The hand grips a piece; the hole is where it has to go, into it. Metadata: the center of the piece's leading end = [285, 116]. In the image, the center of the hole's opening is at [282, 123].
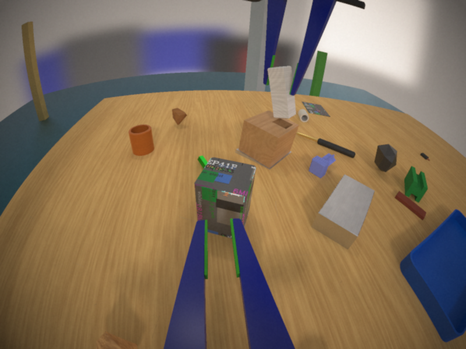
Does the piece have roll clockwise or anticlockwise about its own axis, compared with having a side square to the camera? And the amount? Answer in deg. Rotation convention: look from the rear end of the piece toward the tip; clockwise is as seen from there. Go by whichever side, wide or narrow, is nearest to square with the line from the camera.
Hard to tell from this view: probably between 37° clockwise and 8° clockwise. I'd look again from closer, or from another side.
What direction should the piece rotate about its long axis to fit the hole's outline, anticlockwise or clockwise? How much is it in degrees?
Hard to tell from this view: somewhere between 9° clockwise and 19° anticlockwise. I'd look again from closer, or from another side.
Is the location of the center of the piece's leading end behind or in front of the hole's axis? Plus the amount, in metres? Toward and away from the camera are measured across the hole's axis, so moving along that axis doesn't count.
Hard to tell from this view: somewhere between 0.014 m in front and 0.000 m. A closer look or another angle would help.
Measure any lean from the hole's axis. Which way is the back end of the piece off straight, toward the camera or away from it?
Away from the camera, by 6°.
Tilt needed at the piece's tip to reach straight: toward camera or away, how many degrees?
Away, 6°
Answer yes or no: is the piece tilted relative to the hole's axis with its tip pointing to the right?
yes
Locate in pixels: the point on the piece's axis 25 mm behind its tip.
[283, 96]
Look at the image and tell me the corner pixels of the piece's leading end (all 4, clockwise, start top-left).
[275, 117], [282, 114], [294, 115], [288, 118]
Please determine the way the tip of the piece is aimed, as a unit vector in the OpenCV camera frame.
[0.17, 0.86, 0.48]
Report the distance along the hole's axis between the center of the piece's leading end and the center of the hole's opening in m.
0.012 m
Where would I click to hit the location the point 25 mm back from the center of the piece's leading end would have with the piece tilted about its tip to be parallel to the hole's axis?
[290, 97]
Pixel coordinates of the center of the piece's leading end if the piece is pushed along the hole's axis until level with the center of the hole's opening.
[282, 124]
